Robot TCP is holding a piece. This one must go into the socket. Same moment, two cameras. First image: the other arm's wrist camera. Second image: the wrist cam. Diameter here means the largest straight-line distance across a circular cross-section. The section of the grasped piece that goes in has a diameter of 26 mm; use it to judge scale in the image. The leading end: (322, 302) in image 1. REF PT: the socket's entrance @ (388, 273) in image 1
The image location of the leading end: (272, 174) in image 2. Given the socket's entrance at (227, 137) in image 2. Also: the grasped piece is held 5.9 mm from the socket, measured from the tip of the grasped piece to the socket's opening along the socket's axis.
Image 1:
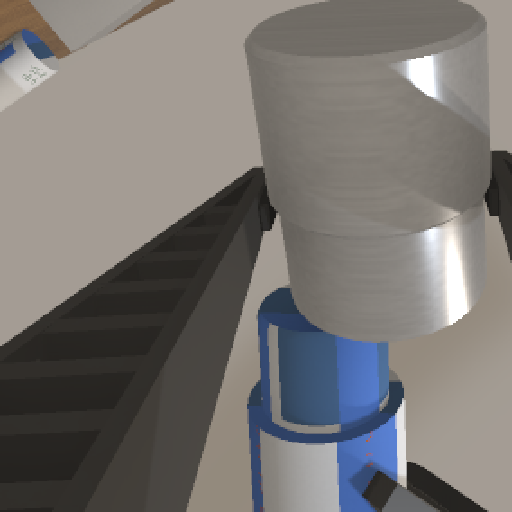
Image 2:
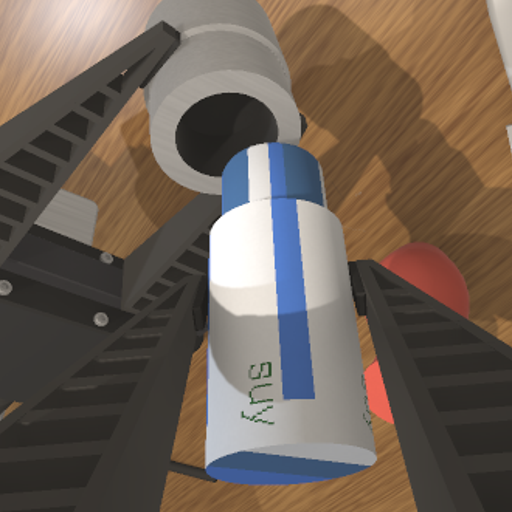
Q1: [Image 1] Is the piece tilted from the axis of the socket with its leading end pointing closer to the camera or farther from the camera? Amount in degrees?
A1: farther, 12.8°
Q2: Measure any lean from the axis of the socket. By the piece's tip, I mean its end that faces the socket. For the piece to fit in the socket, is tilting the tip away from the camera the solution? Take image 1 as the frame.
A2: No
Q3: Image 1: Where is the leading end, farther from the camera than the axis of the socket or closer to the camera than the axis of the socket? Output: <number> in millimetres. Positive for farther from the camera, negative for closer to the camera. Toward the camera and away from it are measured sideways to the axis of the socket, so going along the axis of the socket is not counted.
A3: 2
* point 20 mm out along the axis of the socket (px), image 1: (396, 354)
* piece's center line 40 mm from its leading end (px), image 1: (330, 485)
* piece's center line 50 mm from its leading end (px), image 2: (284, 360)
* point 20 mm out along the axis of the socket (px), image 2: (237, 187)
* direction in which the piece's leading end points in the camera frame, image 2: [-0.06, -0.79, 0.61]
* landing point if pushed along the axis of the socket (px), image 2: (268, 160)
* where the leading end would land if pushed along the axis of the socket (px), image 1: (319, 277)
